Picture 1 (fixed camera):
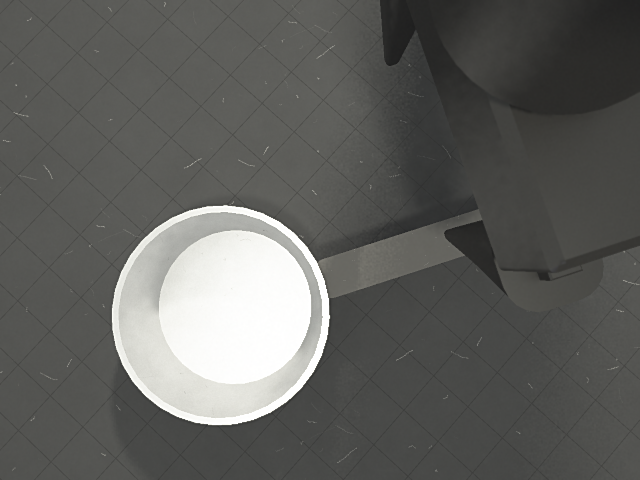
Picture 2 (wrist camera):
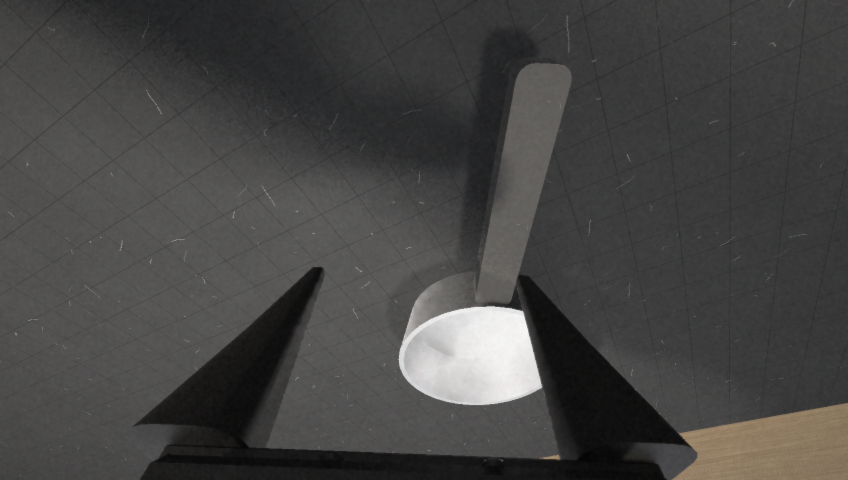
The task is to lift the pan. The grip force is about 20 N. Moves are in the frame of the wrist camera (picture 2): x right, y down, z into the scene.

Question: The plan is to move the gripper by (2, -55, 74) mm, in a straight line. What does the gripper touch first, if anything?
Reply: The pan

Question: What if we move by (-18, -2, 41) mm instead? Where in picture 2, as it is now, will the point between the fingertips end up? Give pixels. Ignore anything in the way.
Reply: (387, 264)
